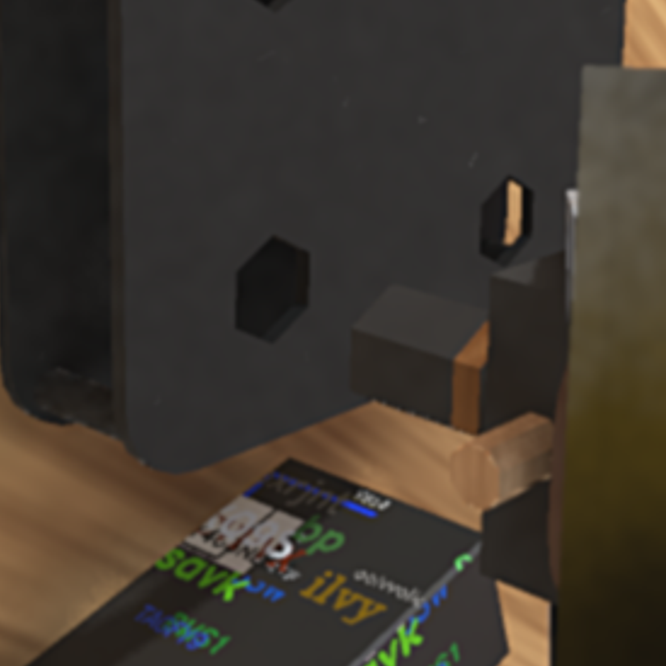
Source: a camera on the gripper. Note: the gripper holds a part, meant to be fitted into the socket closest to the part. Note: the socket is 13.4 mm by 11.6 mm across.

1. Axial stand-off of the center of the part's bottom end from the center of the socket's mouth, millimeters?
29 mm
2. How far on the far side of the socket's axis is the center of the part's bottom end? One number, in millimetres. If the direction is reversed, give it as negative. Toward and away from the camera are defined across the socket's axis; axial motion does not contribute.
-12
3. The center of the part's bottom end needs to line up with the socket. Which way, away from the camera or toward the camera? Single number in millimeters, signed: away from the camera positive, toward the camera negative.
+12
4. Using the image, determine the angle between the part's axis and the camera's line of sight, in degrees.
50 degrees
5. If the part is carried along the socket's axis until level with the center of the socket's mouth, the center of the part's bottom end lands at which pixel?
x=197, y=284
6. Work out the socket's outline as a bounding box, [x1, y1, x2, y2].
[235, 236, 309, 342]
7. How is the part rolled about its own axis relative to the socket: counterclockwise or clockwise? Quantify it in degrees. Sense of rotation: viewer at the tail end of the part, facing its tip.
0 degrees
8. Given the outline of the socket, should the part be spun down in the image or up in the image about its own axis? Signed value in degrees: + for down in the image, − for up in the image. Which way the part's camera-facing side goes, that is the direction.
0
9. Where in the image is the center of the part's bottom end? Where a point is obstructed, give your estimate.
x=388, y=345
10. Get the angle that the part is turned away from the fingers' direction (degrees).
49 degrees
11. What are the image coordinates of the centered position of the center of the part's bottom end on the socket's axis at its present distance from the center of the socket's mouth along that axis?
x=460, y=347
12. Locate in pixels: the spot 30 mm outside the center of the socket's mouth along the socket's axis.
x=471, y=350
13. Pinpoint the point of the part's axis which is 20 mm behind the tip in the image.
x=547, y=395
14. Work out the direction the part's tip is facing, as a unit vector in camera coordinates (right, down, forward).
[-0.80, -0.15, 0.58]
